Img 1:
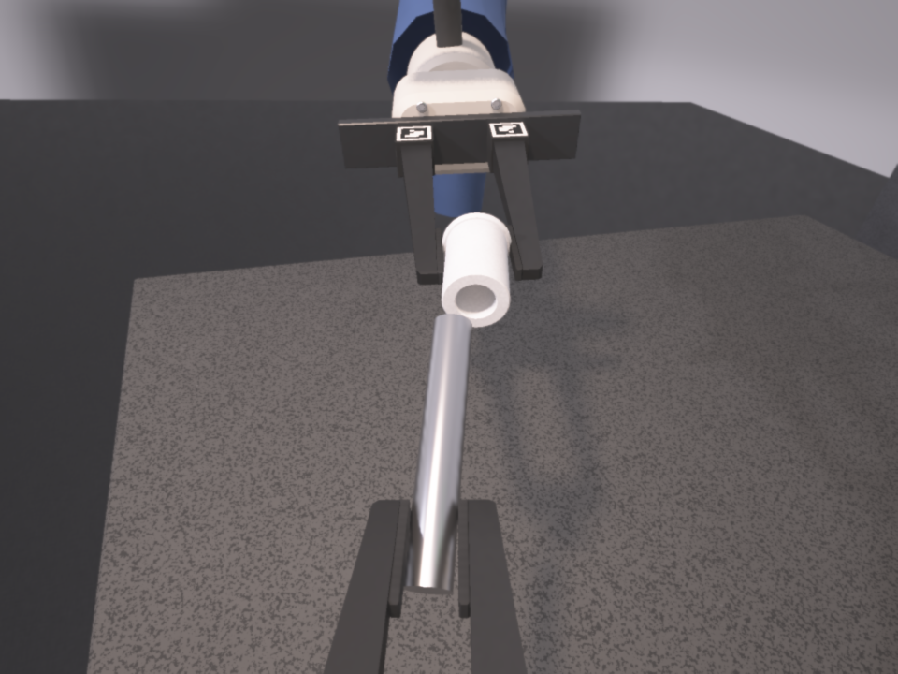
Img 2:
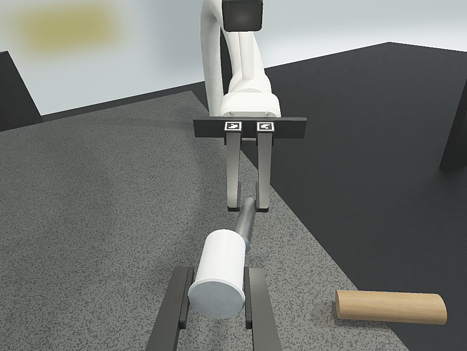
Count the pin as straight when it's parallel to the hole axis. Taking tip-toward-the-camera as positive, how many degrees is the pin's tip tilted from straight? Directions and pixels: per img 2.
16 degrees
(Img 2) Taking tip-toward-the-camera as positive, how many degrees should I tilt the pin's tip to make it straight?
-16 degrees
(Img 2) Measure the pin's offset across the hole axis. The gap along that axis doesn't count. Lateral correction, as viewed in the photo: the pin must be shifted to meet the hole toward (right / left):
Left
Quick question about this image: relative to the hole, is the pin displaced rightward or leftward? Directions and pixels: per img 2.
It's displaced rightward.
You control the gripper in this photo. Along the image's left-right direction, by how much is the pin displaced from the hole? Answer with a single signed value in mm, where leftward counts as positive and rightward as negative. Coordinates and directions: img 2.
-7.1 mm
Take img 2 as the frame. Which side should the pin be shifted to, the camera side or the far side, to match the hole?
The camera side, 3.9 mm.
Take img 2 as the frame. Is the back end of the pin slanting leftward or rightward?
It slants rightward.
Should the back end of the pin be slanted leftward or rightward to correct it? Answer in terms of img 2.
It should be slanted leftward.
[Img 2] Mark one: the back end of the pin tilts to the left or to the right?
right
